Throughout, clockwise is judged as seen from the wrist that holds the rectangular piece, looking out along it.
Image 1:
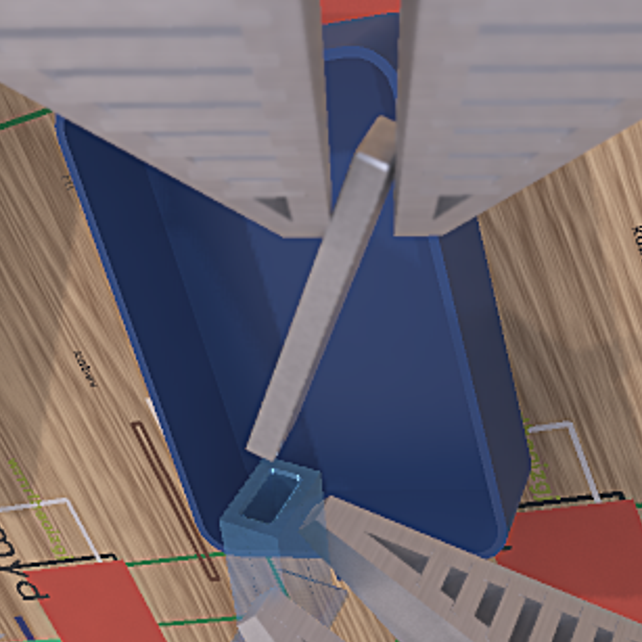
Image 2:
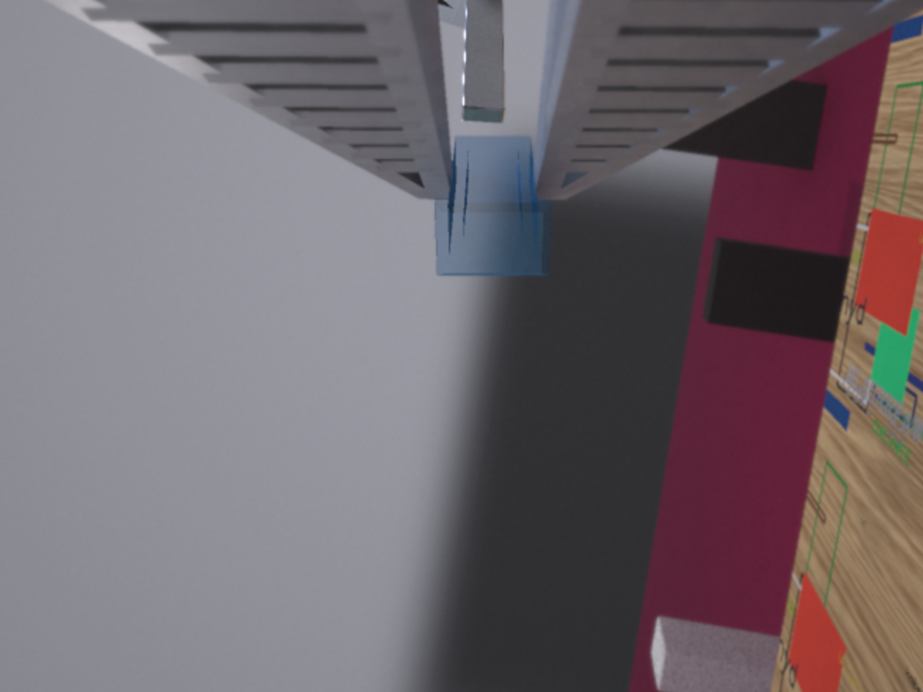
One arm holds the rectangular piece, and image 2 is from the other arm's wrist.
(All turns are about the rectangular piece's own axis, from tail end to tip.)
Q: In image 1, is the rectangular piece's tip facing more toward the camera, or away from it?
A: away

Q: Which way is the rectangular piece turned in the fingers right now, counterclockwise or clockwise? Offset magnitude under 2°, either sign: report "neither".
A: clockwise
